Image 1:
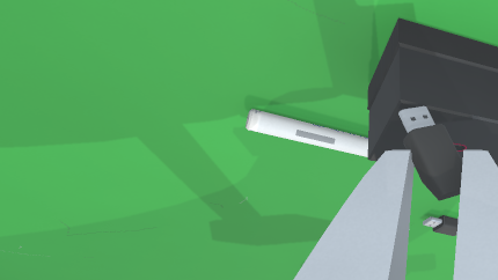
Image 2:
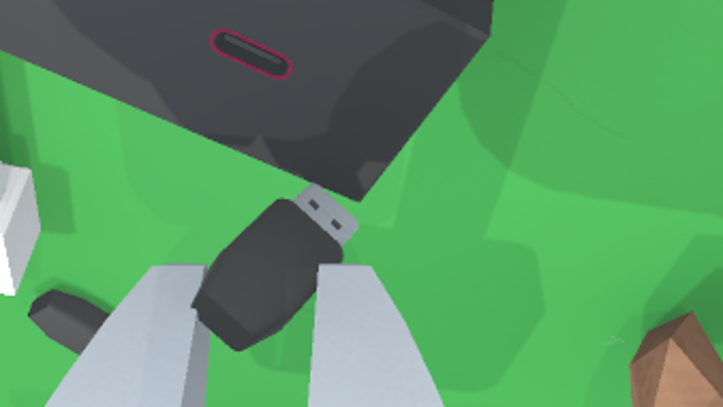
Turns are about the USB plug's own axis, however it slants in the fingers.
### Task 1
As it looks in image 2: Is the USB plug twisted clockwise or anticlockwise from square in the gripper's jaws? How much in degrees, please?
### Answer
34° clockwise
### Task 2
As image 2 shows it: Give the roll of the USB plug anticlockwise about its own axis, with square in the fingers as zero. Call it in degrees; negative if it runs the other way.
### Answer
-34
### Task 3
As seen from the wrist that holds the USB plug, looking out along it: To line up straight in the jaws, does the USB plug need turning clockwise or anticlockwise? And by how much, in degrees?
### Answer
34° anticlockwise
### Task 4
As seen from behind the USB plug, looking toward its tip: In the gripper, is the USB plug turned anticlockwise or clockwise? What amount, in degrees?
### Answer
34° clockwise
